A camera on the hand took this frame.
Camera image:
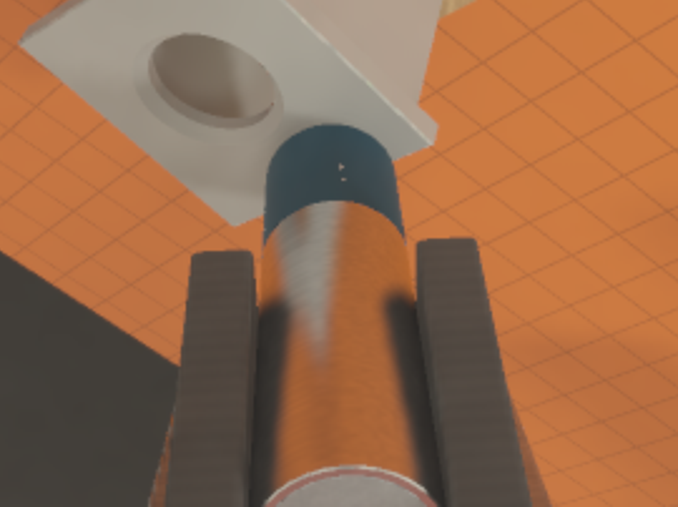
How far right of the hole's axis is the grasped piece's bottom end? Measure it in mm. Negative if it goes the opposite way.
23.7
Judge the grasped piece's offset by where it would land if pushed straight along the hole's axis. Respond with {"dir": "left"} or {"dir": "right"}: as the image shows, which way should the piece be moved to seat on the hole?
{"dir": "left"}
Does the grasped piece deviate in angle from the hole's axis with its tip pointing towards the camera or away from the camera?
Away
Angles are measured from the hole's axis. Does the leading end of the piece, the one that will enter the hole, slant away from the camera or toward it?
away
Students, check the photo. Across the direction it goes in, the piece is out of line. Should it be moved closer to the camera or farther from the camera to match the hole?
Closer
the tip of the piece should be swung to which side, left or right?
right
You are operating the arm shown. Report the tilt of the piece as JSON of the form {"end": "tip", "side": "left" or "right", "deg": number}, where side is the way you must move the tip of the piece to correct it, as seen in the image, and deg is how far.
{"end": "tip", "side": "right", "deg": 8.5}
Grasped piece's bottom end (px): (330, 180)
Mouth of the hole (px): (207, 91)
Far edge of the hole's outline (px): (195, 131)
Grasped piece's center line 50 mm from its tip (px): (342, 407)
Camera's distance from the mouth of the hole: 18.5 cm
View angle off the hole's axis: 50.7 deg
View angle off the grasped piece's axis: 31.6 deg
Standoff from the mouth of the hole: 4.3 mm
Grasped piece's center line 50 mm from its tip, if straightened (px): (239, 489)
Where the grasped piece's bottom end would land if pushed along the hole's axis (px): (337, 160)
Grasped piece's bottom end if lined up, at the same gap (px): (198, 111)
